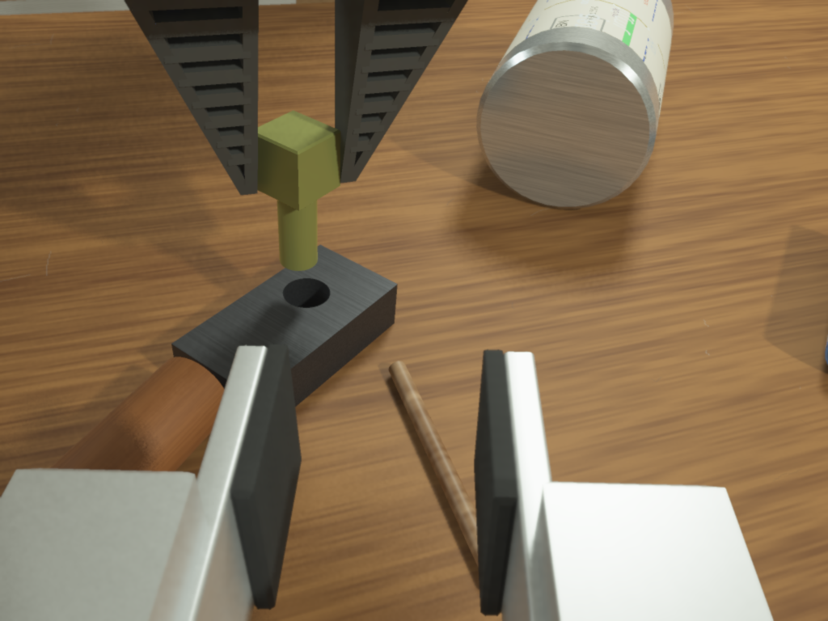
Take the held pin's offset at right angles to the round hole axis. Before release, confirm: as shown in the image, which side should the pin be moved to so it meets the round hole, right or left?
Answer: Right
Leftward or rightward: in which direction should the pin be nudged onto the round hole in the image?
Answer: Rightward
